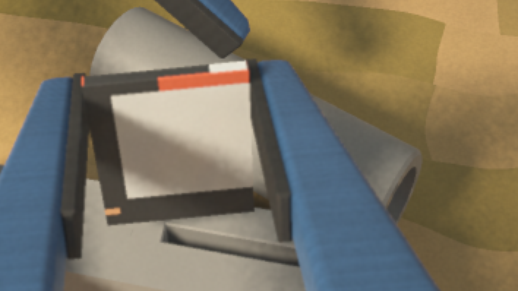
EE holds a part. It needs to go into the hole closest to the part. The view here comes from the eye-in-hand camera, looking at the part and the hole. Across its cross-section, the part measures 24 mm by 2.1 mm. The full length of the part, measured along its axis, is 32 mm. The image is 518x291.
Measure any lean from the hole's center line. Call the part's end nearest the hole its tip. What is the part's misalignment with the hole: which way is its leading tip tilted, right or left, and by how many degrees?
Right, 2 degrees
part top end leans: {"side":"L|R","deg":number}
{"side":"L","deg":2}
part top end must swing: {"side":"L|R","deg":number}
{"side":"R","deg":2}
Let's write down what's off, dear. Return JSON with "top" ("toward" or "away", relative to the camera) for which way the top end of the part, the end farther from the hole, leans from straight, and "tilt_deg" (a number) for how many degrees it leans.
{"top": "away", "tilt_deg": 6}
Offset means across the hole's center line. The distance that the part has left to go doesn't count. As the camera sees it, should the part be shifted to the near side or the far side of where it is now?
the near side
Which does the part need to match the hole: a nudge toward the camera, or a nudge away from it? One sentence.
It needs a nudge toward the camera.
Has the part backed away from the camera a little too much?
Yes
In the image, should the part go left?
No
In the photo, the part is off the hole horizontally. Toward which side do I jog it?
The right side
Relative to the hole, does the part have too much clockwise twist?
No.
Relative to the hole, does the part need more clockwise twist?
Yes.
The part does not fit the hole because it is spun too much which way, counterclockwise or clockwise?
counterclockwise
